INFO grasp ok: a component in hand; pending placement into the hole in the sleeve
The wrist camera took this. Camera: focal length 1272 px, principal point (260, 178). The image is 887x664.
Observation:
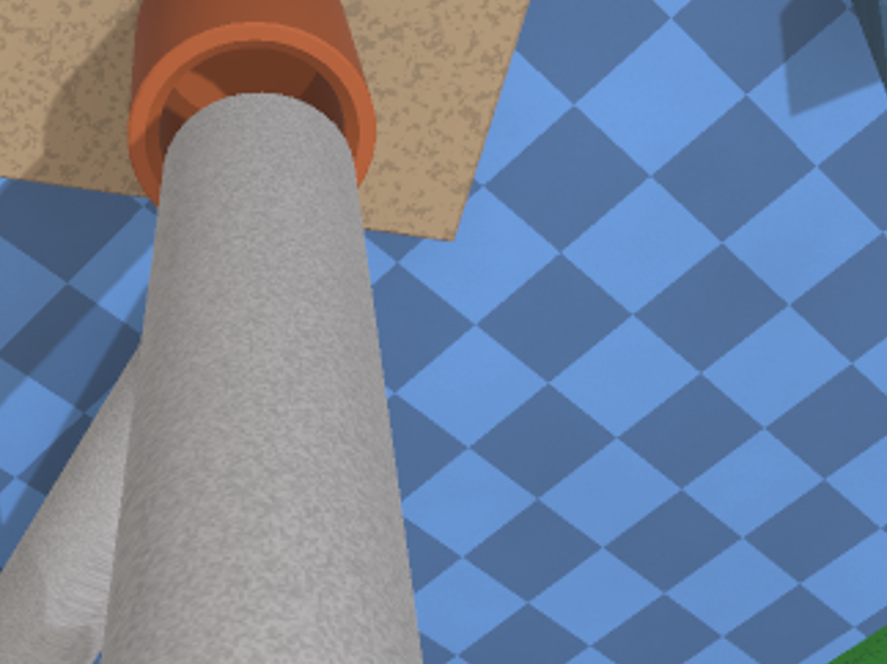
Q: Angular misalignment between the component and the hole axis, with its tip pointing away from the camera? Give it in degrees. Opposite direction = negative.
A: -0.8
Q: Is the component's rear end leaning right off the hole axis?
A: No
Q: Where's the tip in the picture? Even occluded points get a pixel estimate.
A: (259, 178)
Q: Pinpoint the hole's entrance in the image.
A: (252, 139)
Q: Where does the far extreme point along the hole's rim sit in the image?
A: (261, 219)
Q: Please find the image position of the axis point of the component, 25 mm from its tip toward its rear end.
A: (259, 279)
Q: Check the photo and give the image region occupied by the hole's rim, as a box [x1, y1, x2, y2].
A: [158, 53, 345, 220]
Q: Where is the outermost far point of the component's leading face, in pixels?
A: (268, 258)
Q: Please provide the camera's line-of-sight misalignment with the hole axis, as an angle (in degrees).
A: 27.3
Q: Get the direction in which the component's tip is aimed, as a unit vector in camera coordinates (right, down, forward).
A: [0.00, -0.50, 0.87]
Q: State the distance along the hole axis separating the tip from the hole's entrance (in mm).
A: 12.0
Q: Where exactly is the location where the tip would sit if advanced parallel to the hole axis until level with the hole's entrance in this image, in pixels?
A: (254, 140)
